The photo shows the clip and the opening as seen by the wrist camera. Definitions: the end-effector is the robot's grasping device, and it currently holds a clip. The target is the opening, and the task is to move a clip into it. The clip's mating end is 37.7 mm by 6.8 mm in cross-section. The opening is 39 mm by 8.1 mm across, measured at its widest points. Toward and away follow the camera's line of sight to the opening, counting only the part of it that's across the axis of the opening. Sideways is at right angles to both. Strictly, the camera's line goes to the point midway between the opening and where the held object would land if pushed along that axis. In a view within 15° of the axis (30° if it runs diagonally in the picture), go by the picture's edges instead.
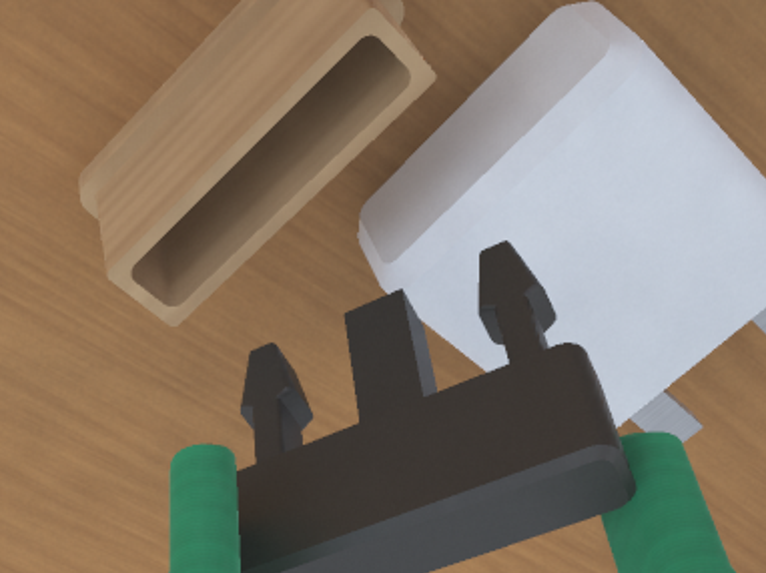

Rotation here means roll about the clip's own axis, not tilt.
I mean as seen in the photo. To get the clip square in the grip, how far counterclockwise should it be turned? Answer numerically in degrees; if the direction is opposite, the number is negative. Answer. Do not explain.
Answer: -28
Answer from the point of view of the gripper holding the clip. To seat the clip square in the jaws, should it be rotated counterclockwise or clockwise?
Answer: Clockwise
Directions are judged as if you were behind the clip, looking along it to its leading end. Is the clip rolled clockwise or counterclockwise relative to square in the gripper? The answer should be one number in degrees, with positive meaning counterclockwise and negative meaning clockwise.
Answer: 28
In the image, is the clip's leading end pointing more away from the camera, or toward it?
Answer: Away
